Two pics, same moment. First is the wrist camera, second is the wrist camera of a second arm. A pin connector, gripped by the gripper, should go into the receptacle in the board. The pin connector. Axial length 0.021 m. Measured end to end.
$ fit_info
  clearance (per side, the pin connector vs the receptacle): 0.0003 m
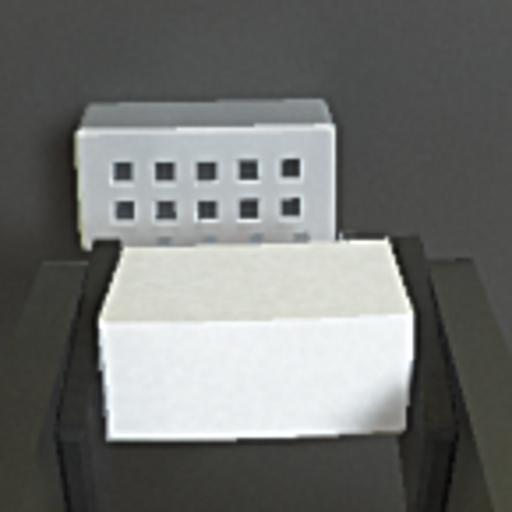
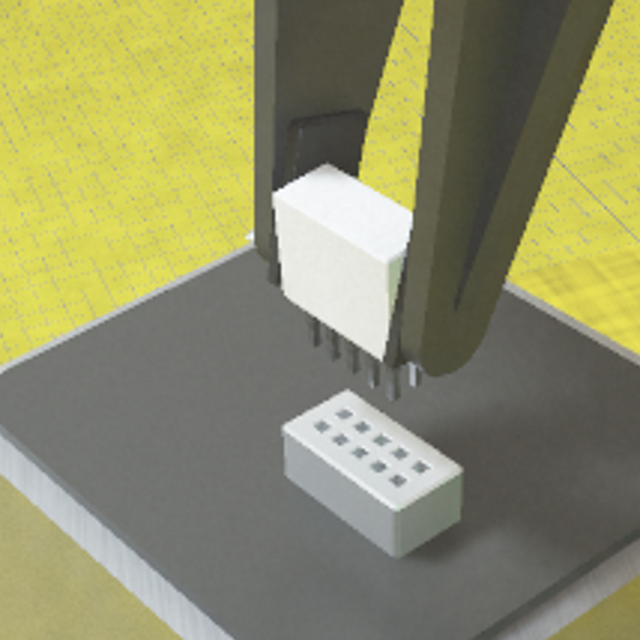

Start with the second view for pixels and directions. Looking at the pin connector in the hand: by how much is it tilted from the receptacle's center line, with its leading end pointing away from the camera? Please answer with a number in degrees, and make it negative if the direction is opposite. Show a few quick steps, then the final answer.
If it were straight, the pin connector would be seen about 54° from end-on
It's seen about 50° from end-on
Its rear end leans 54 - 50 = 4° towards the camera, so its leading end points away from the camera
So: 4
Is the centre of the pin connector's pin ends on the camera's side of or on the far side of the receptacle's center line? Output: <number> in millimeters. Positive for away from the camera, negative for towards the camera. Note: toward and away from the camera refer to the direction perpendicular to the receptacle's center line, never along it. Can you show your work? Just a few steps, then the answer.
The second view: leading end at [364, 363], receptacle at [370, 445]
The first view: leading end at [257, 261], receptacle at [206, 191]
Let g be the gap along the axis, d the offset away from the second view's camera, and s the offset to the right in the second view
s ≈ -0.5 mm
In the second view it looks 9.7 mm out along the axis: 0.78 g + 0.63 d = 9.7
In the first view it looks 4.0 mm across the axis (right is positive): 0.78 d - 0.62 s = 4.0
Solving: g = 8.6 mm, d = 4.7 mm
So: 4.7
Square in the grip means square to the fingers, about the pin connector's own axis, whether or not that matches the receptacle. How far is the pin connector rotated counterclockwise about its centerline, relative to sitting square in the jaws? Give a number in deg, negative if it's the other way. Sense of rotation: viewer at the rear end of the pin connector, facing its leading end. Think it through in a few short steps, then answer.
Across its leading end, its midline runs from [350, 372] to [378, 354]
Square in the fingers, that would run from [350, 372] to [379, 354]
So it's rolled about 2° counterclockwise
So: 2
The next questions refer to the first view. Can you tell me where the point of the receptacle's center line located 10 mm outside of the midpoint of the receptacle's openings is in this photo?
[205, 238]
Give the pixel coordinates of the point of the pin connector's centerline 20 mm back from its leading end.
[257, 374]
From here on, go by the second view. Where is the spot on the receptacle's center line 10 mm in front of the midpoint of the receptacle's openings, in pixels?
[369, 378]
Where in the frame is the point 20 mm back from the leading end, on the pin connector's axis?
[356, 219]
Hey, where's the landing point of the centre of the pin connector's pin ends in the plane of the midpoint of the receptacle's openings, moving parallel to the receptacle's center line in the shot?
[366, 421]
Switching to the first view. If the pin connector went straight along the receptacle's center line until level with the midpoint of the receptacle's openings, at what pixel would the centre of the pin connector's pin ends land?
[253, 219]
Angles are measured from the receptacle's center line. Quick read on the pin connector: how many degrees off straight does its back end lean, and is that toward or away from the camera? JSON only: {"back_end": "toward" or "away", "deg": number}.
{"back_end": "toward", "deg": 4}
